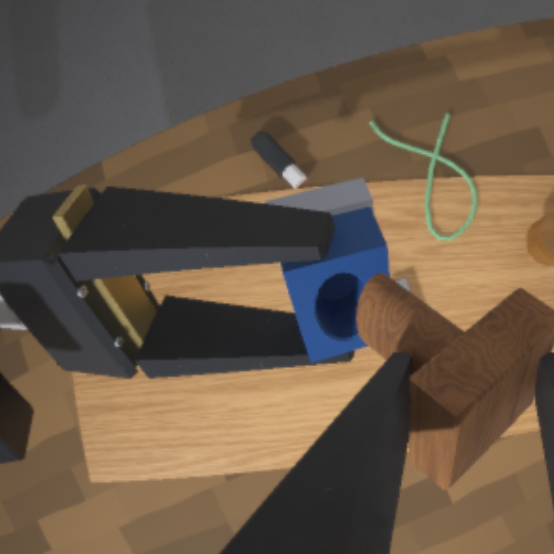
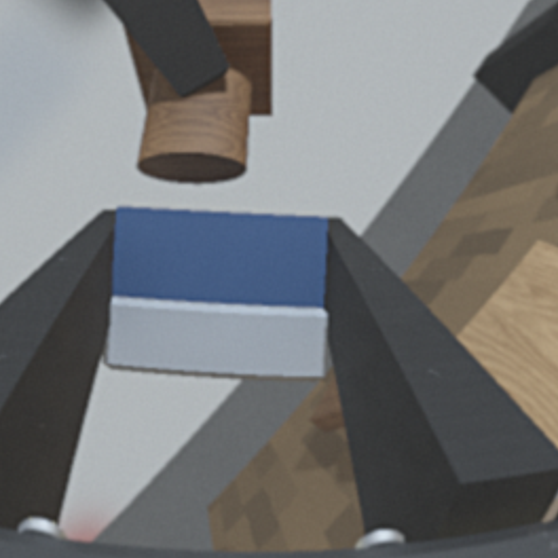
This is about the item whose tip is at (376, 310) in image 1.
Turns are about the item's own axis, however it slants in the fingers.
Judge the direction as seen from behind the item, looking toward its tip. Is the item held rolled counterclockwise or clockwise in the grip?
clockwise
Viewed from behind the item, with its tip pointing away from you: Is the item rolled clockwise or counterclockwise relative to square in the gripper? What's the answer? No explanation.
clockwise
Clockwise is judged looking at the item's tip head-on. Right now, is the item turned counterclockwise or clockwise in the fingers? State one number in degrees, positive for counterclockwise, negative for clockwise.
9.8
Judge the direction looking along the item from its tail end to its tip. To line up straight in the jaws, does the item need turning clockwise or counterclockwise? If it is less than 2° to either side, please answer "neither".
counterclockwise
